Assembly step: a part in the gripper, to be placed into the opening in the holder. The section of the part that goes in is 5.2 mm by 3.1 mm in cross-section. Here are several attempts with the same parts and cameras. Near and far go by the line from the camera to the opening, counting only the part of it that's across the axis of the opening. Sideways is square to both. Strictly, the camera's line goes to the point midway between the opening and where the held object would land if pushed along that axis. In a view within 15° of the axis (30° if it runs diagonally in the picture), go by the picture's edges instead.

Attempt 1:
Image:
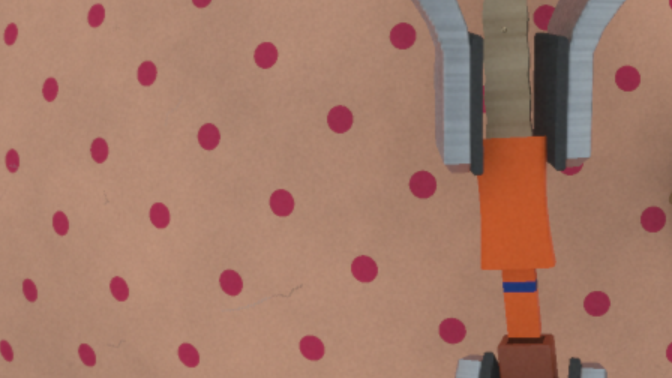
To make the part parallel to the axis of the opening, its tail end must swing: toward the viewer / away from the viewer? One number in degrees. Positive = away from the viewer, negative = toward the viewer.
0

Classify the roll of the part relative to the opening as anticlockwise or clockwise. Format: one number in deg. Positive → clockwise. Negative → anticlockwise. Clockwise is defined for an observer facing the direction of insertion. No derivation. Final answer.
0

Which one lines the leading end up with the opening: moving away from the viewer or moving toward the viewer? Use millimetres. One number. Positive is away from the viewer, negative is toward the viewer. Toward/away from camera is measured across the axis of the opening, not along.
0

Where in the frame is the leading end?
(525, 334)

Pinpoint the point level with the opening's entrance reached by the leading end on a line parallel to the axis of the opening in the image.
(525, 339)

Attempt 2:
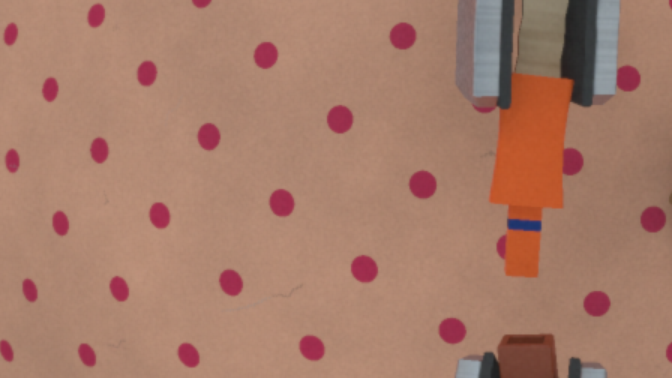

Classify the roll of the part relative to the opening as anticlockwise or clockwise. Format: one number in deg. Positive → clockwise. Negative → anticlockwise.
-14

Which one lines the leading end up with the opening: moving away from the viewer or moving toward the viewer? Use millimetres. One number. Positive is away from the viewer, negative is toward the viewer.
-2

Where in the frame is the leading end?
(520, 274)

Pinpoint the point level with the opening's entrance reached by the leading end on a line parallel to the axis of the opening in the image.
(526, 336)

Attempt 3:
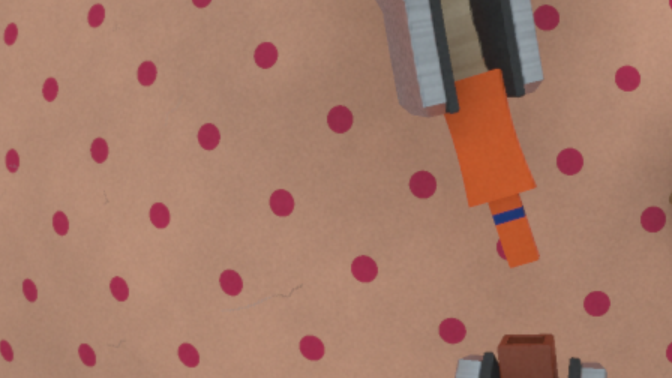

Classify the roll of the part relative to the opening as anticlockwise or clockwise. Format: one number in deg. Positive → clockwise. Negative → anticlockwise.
-3

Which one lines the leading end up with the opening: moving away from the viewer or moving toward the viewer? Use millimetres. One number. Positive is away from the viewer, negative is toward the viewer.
-6

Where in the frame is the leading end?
(525, 262)

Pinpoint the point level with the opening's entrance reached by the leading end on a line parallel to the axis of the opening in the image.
(531, 329)

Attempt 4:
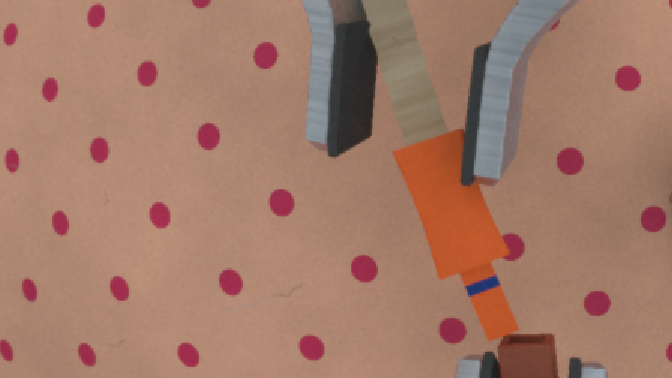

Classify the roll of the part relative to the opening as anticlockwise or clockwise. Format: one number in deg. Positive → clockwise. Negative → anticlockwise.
-15

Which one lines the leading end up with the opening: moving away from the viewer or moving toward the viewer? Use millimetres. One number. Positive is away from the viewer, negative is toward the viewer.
3

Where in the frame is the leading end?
(503, 334)

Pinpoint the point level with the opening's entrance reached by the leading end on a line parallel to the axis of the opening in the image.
(504, 347)

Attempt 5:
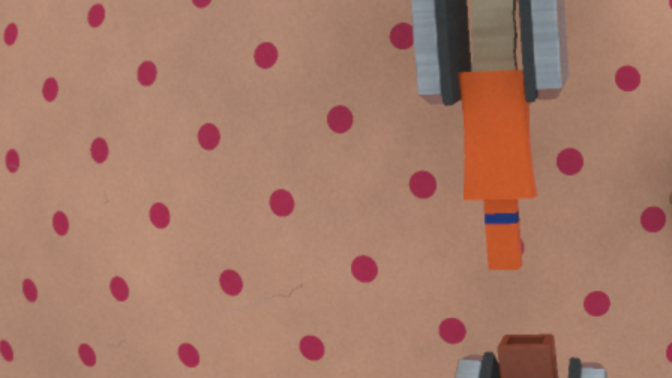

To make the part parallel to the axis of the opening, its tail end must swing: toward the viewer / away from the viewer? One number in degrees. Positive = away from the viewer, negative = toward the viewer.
0

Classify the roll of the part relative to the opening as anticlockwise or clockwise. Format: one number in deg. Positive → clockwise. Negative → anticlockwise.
2

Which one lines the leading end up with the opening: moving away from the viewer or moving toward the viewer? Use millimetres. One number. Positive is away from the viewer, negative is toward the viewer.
-3

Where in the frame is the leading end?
(505, 268)

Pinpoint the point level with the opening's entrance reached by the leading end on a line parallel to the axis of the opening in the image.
(512, 334)

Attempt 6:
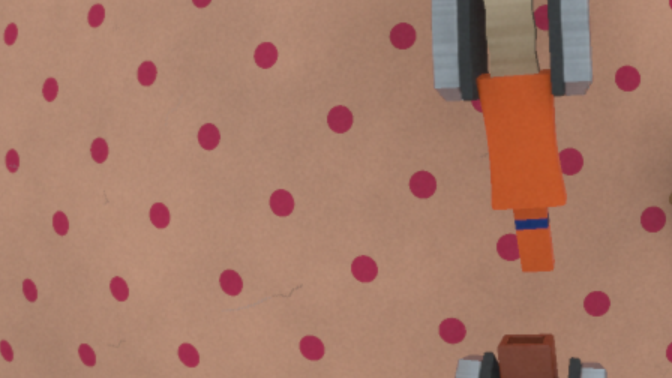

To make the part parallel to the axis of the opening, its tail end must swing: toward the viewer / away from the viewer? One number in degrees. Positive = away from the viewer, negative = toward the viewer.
14

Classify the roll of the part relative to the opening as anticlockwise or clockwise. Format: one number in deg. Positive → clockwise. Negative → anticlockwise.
1

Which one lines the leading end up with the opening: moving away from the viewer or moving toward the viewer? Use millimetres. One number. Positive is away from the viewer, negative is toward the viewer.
-3

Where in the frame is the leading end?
(538, 267)

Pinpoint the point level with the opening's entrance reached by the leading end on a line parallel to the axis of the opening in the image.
(544, 333)

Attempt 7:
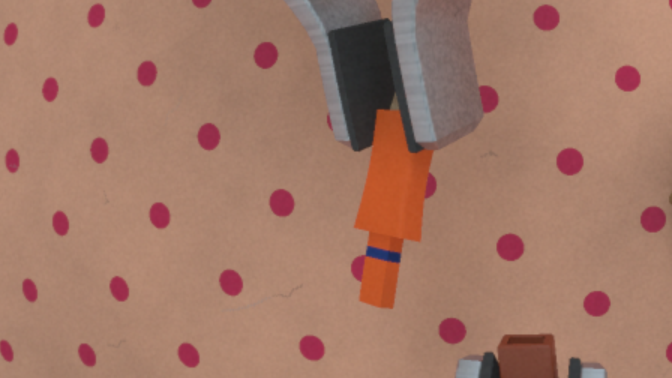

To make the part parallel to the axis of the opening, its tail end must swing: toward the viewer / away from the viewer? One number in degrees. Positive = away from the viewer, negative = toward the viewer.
-9

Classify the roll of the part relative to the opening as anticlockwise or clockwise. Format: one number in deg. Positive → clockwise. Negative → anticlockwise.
25

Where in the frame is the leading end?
(375, 305)

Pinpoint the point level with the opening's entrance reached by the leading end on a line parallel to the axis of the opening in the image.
(380, 343)

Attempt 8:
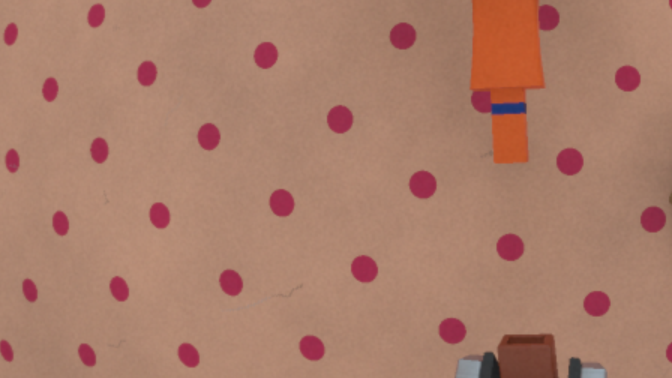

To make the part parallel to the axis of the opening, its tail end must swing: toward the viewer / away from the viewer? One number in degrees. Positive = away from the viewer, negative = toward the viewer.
0

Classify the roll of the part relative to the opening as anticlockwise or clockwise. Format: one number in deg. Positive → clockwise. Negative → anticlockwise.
0

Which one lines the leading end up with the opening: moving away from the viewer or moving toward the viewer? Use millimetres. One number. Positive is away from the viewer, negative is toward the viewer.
0

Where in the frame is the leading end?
(511, 162)

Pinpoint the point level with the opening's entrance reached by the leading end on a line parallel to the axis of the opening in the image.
(526, 339)
